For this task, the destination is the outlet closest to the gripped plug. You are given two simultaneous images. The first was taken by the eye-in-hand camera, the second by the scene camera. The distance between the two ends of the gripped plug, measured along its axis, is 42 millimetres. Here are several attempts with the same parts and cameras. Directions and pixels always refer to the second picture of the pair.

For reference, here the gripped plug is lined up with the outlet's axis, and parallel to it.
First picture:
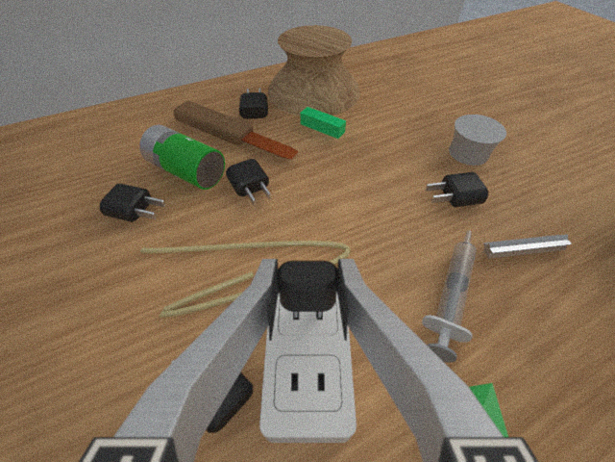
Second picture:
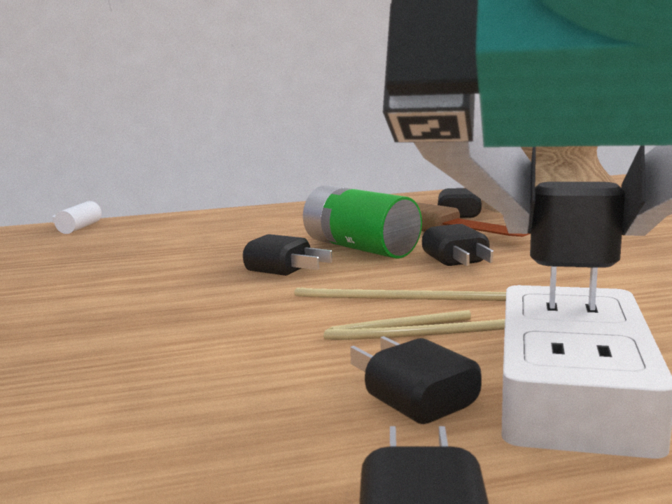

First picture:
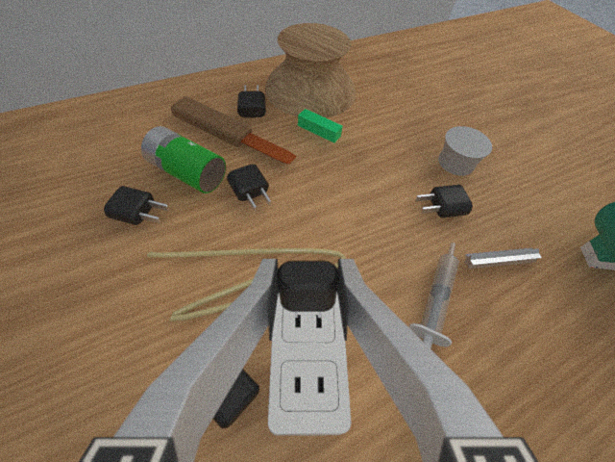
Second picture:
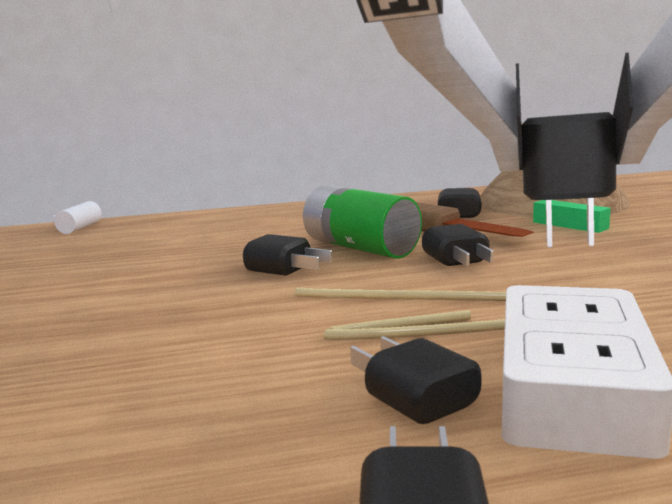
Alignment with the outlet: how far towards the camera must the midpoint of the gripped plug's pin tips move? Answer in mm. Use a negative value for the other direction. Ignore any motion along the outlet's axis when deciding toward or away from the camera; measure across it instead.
-3
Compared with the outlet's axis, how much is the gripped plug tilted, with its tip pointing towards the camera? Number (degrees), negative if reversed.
4
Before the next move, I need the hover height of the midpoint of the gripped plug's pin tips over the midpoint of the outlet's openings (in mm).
22

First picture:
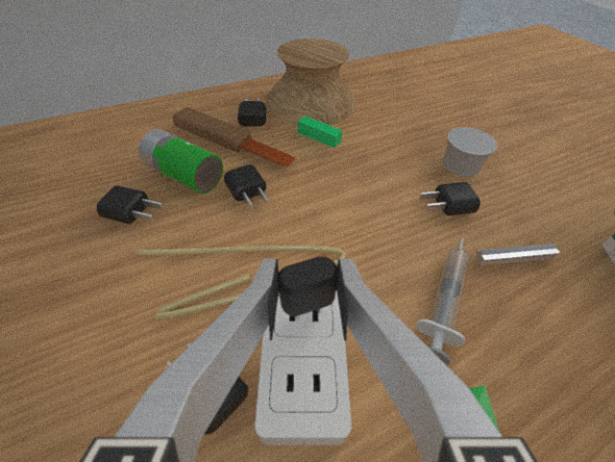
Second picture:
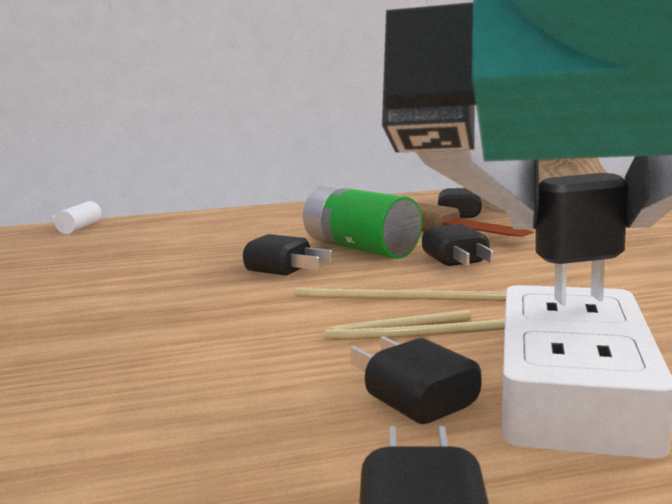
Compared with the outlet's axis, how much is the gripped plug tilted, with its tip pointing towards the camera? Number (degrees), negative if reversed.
-2
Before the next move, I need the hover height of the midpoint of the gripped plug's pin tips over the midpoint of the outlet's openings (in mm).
2
